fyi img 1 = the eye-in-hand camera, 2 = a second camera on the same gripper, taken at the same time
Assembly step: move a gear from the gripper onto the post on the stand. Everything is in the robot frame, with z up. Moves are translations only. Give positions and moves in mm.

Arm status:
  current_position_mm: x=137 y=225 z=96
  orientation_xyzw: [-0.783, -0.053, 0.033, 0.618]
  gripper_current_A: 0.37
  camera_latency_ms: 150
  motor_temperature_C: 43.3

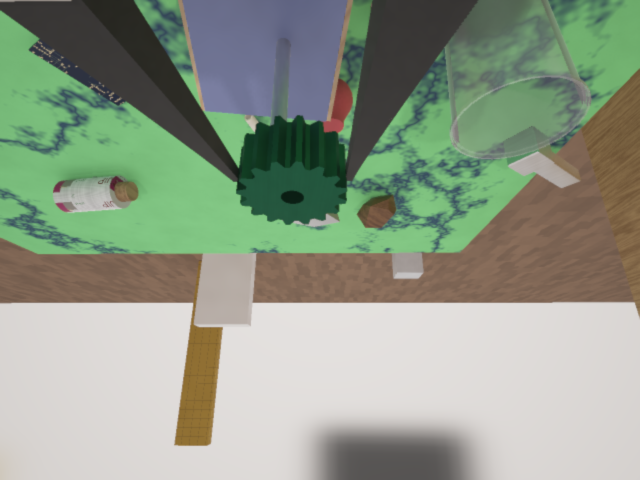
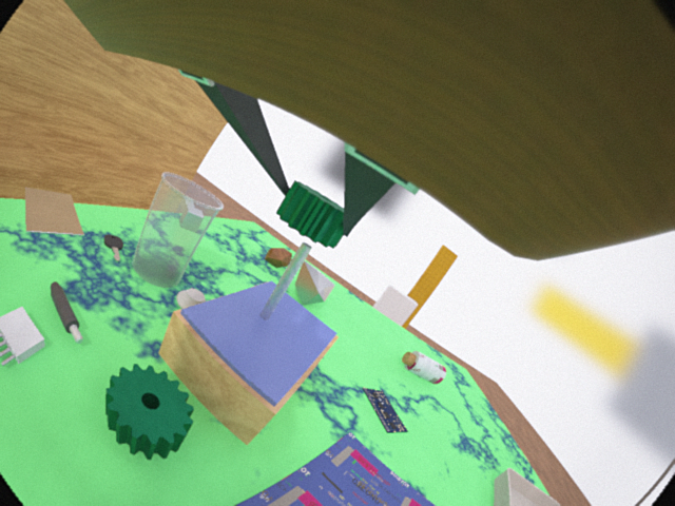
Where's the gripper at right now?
x=137 y=225 z=96
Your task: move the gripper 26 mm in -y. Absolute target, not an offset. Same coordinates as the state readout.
x=137 y=199 z=96
